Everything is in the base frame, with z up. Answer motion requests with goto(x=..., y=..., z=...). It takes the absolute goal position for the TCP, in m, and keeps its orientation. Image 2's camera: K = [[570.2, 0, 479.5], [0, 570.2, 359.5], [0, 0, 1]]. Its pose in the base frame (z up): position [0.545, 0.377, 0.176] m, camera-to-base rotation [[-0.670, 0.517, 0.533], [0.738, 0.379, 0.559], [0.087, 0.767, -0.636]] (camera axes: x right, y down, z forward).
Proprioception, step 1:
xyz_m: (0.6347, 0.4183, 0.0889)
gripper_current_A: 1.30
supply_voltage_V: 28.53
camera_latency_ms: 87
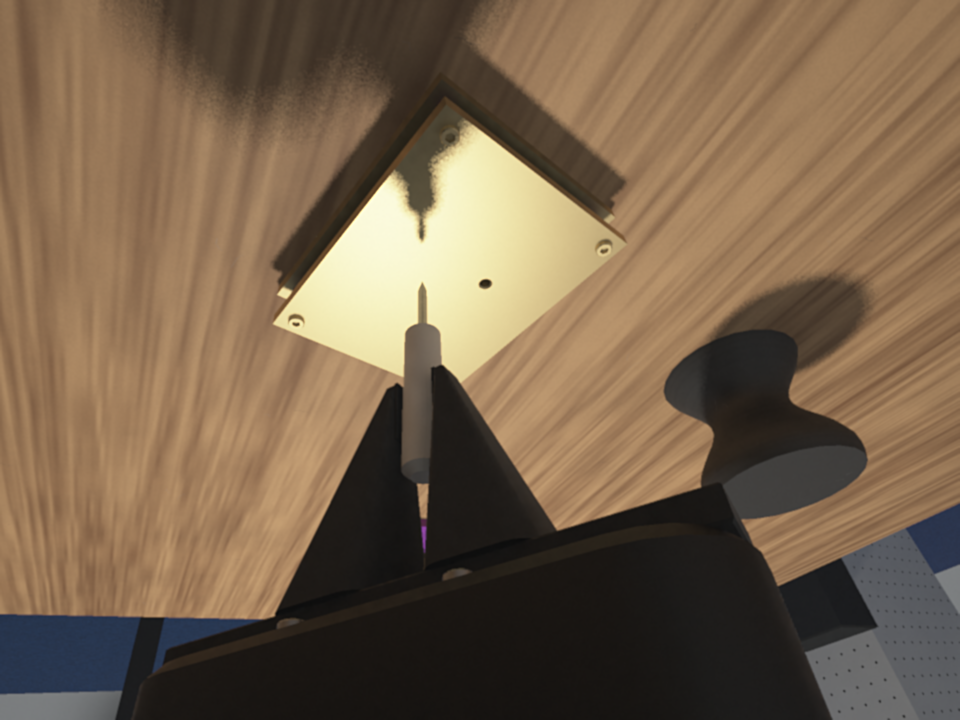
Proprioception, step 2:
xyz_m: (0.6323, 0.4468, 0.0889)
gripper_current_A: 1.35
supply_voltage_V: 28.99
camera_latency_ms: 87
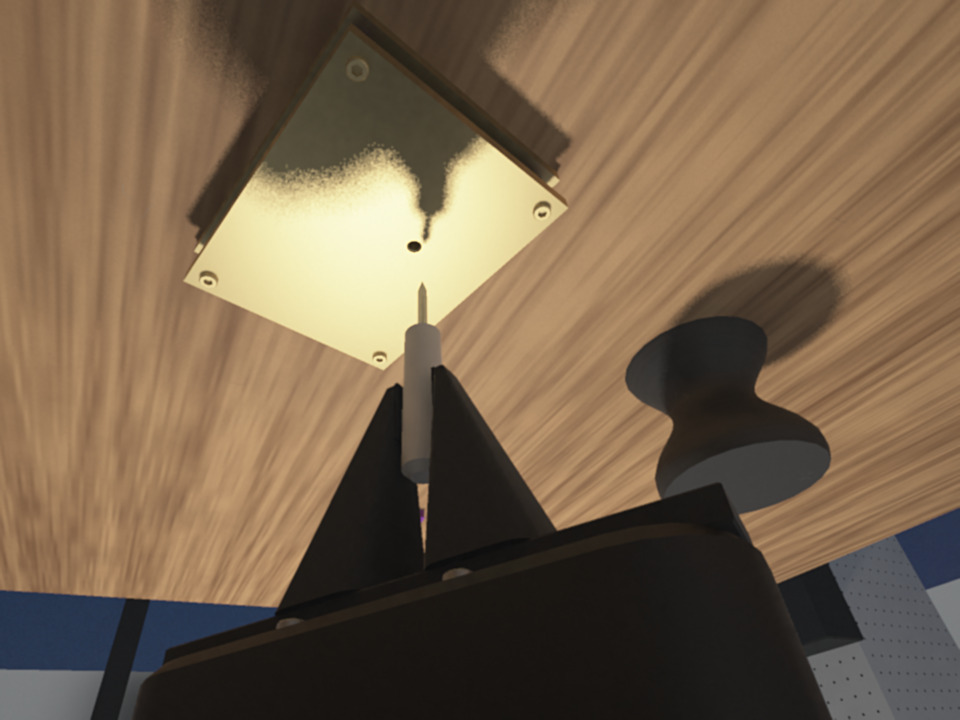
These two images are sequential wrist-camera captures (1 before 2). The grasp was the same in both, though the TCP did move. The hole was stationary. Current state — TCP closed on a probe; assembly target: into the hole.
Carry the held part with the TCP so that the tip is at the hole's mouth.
goto(x=0.6300, y=0.4423, z=0.0785)

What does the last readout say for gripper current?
1.35 A
